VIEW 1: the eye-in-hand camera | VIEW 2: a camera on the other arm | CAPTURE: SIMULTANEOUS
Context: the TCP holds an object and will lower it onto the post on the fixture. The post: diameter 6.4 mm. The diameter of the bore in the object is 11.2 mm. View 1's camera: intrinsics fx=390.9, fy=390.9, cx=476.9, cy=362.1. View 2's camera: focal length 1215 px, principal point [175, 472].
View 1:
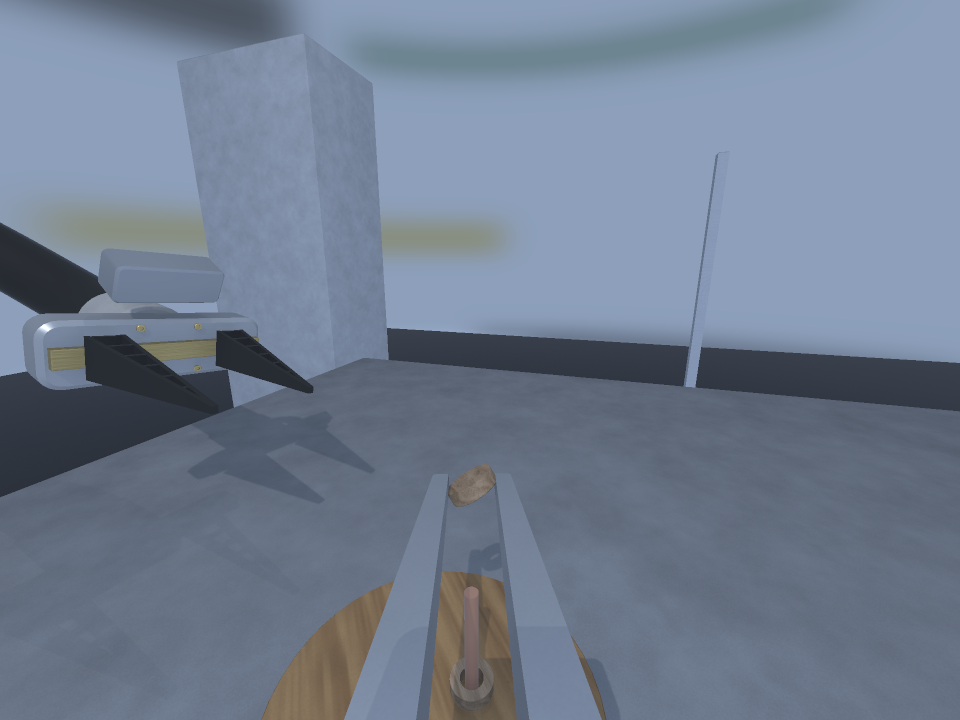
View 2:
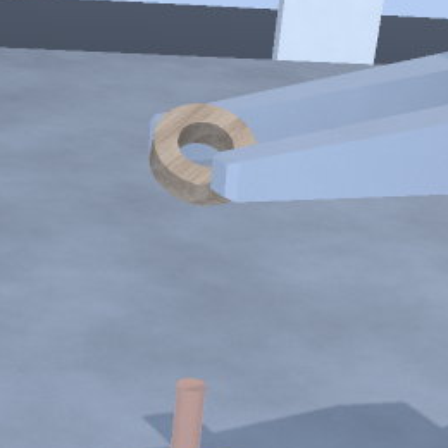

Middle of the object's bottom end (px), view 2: [200, 165]
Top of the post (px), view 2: [191, 384]
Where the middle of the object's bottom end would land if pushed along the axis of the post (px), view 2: [179, 382]
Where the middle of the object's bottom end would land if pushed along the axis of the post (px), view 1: [475, 588]
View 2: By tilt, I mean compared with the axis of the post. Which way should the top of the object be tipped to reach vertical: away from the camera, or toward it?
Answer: away
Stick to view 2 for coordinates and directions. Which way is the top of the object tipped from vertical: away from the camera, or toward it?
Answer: toward
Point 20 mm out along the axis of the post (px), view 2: [200, 300]
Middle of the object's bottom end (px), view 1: [475, 491]
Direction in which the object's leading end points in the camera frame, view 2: [-0.17, 0.44, 0.88]
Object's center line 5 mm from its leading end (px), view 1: [469, 480]
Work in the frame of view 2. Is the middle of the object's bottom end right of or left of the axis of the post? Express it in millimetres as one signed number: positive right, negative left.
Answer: -3
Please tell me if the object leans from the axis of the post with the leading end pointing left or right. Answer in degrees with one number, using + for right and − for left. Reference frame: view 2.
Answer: -7.0
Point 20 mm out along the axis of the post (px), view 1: [471, 553]
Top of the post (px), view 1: [471, 592]
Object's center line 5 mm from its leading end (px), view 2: [204, 148]
